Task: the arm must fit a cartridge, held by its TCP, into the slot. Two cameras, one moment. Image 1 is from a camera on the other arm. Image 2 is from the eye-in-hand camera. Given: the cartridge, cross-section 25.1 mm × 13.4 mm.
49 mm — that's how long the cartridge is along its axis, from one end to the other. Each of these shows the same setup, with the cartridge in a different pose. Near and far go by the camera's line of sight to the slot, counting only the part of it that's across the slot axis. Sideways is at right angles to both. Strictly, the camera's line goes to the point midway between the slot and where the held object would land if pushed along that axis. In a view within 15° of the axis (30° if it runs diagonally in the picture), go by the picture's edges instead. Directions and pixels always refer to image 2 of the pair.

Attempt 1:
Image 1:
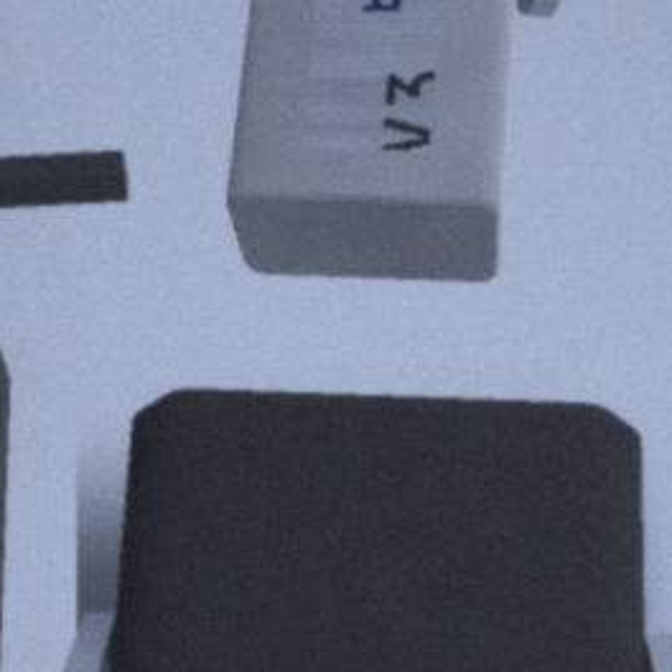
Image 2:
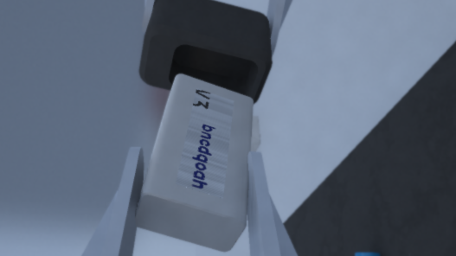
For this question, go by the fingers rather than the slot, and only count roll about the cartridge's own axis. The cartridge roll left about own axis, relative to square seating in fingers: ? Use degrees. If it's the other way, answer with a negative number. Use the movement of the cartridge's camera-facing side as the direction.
-16
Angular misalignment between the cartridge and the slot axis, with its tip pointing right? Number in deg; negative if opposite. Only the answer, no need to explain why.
3
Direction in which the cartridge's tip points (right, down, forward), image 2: [0.11, -0.69, 0.71]

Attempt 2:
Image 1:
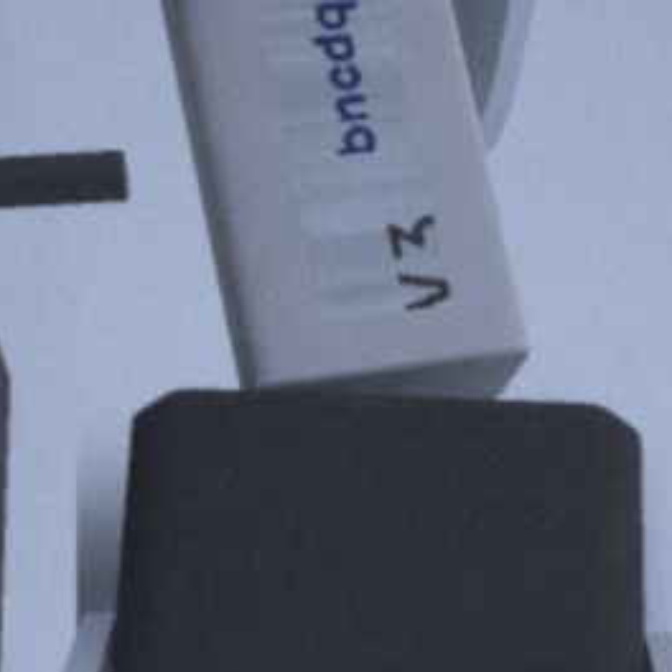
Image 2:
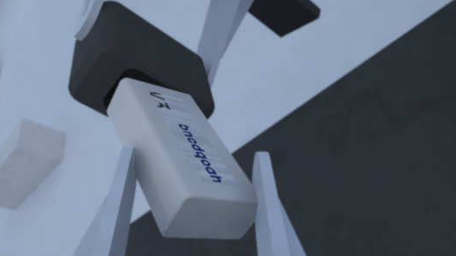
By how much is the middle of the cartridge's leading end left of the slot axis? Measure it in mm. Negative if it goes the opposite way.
0.8
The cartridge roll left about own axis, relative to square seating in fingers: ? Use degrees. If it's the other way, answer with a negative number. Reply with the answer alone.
-29
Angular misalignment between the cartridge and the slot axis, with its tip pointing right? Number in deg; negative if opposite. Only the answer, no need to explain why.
-16
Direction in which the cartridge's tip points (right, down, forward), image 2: [-0.40, -0.65, 0.64]

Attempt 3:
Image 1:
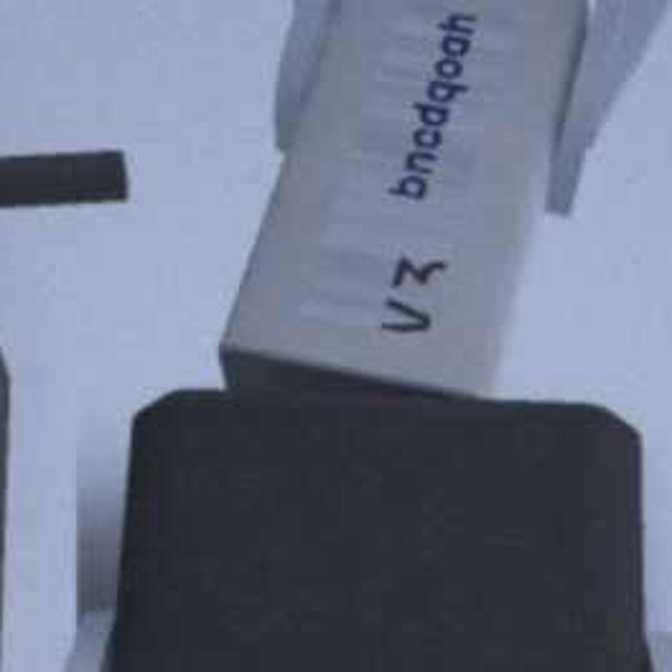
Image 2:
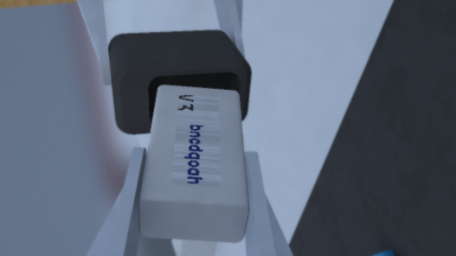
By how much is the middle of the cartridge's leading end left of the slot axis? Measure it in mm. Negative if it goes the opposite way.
-0.1
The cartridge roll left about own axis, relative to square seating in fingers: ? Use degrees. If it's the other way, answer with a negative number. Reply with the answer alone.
-3
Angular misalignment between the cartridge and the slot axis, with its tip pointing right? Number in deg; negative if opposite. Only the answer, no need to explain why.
14
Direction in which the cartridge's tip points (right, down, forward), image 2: [0.01, -0.66, 0.75]

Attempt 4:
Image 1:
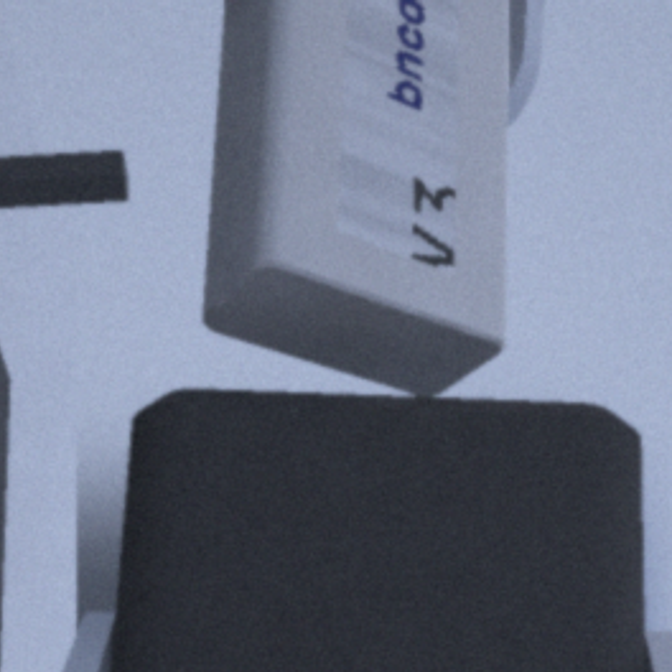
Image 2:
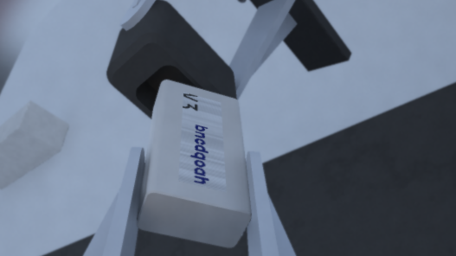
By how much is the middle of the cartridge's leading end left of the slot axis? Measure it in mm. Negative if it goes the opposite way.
-4.7
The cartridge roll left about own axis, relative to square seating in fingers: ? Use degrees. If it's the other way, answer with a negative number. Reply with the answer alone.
-16
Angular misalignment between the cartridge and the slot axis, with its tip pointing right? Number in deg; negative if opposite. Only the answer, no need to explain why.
0
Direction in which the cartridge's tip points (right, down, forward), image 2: [0.00, -0.65, 0.76]

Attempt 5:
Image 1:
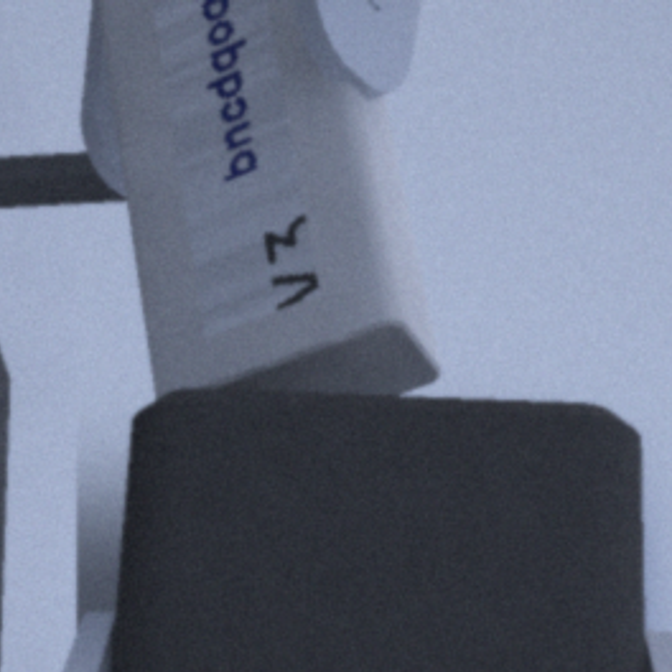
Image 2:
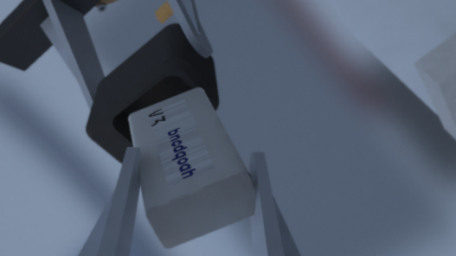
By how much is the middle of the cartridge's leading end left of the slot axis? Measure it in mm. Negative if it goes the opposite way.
-4.3
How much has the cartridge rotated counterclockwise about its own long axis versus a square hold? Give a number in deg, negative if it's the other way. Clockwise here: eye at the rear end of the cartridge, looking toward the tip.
20
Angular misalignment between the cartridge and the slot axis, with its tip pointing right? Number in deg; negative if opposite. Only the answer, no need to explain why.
-10
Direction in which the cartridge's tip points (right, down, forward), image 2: [-0.22, -0.53, 0.82]
